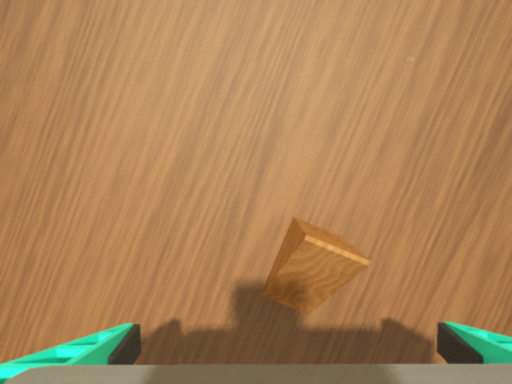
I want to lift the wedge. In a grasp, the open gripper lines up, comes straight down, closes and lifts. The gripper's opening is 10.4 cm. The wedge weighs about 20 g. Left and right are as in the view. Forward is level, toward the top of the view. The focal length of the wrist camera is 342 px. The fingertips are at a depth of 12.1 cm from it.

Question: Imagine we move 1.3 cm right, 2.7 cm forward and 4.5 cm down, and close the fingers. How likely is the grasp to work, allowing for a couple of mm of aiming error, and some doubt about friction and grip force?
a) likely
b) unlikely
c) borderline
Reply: a

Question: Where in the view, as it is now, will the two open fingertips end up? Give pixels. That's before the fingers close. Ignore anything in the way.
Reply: [198, 236] and [417, 235]

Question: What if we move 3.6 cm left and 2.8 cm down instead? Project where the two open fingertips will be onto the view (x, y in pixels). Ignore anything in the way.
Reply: [81, 305] and [320, 304]

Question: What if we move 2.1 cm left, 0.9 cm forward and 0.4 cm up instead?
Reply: [76, 319] and [381, 317]

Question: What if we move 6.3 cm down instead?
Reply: [181, 279] and [375, 278]

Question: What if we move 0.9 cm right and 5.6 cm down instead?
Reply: [196, 283] and [398, 282]
